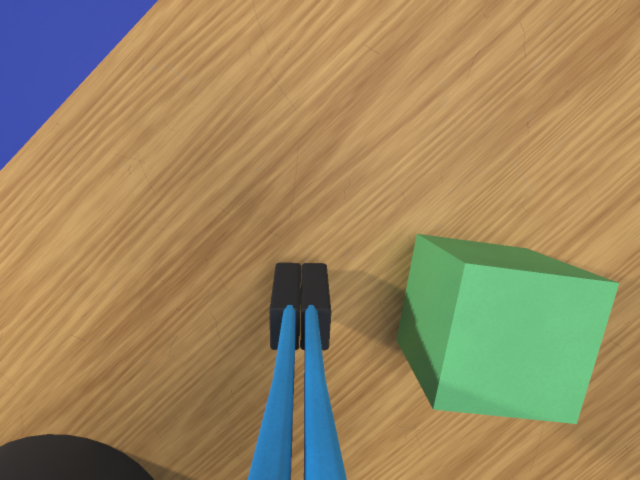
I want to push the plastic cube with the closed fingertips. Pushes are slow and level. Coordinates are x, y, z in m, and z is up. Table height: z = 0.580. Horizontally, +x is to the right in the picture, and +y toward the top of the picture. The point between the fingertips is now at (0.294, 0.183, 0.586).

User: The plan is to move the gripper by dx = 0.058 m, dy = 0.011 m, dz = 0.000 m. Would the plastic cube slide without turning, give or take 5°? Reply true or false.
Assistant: false

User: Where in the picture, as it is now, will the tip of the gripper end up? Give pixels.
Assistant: (447, 254)

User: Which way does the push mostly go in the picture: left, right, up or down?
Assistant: right

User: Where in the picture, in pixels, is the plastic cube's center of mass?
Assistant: (486, 317)

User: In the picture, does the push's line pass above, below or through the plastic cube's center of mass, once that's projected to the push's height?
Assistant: Above it

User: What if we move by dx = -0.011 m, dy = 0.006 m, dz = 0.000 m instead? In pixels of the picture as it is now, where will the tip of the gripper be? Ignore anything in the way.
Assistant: (273, 267)
